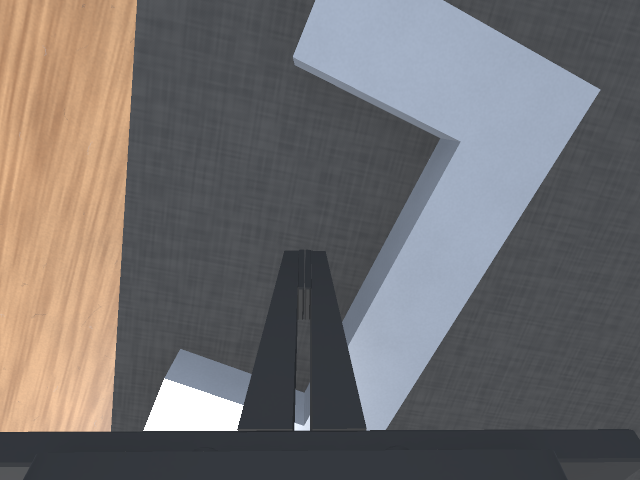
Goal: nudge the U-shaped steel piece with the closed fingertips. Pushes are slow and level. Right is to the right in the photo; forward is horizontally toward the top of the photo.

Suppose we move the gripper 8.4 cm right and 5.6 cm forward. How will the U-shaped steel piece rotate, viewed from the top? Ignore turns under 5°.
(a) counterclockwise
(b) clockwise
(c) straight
b
